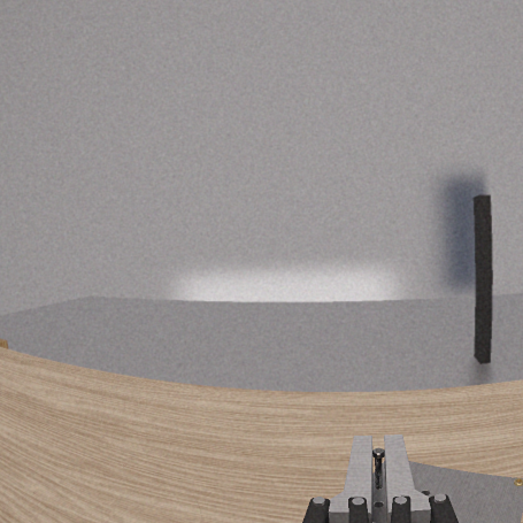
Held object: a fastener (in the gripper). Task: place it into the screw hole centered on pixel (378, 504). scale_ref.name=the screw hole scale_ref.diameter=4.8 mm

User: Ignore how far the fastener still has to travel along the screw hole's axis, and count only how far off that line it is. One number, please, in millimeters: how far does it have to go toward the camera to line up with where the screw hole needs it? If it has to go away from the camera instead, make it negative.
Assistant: +12.4 mm

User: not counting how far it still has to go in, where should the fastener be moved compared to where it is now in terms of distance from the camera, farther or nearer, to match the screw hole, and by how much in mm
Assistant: nearer, 12.4 mm

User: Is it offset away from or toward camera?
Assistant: Away
